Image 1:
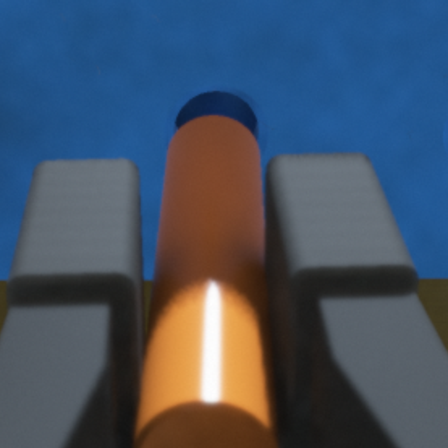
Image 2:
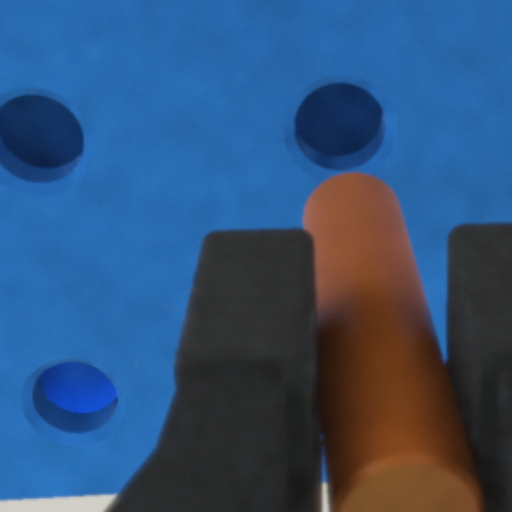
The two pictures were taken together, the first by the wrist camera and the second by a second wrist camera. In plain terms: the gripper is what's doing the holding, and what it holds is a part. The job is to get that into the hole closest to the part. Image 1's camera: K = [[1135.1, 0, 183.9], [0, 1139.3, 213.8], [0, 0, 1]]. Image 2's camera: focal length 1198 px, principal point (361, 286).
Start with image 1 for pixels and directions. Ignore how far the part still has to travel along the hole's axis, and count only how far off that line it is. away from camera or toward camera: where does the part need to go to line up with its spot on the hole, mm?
away from camera, 4 mm
